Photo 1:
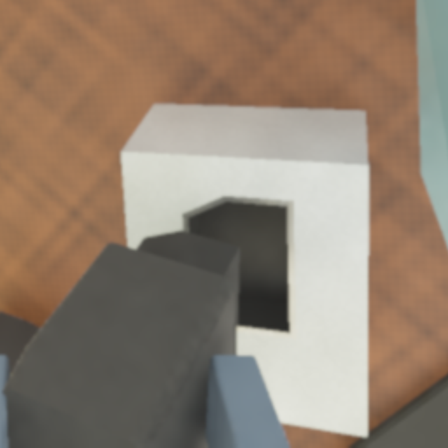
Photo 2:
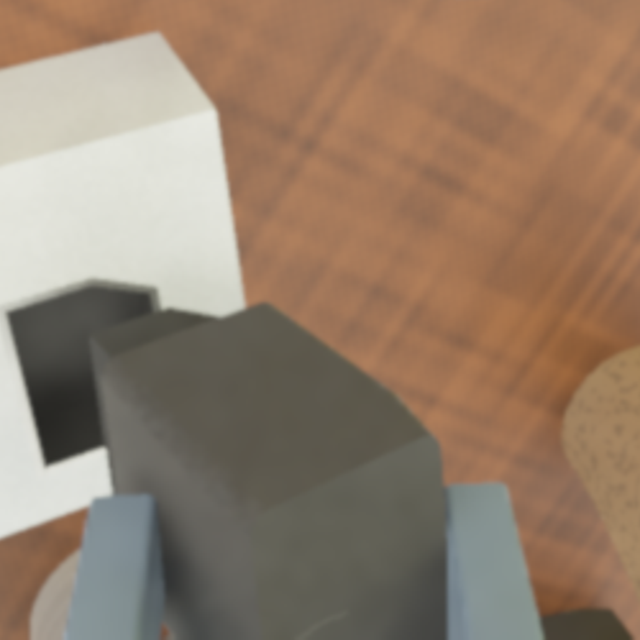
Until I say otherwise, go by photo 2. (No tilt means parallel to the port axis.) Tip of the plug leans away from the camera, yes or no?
Yes
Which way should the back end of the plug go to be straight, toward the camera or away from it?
Away from the camera, by 6°.
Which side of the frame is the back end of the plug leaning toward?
Right
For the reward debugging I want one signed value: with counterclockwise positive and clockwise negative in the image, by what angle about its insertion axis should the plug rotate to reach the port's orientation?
5°
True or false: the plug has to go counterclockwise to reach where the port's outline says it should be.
True.
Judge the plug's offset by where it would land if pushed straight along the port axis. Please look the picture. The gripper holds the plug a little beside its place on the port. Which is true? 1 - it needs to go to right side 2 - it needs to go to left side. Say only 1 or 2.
2
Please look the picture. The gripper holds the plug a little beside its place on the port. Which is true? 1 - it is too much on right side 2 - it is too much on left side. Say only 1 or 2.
1
